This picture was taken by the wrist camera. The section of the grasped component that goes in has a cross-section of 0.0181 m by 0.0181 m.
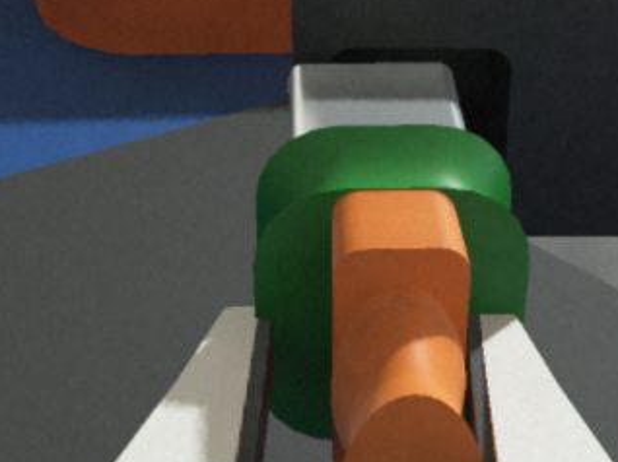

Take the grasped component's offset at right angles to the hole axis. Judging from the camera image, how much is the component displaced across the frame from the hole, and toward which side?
5.6 mm toward the left

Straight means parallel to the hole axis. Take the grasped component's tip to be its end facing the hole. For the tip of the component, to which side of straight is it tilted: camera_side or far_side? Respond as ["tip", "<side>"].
["tip", "camera_side"]

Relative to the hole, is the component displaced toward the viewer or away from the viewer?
Toward the viewer

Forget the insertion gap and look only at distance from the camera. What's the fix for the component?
Move it away from the camera.

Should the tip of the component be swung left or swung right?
It should be swung right.
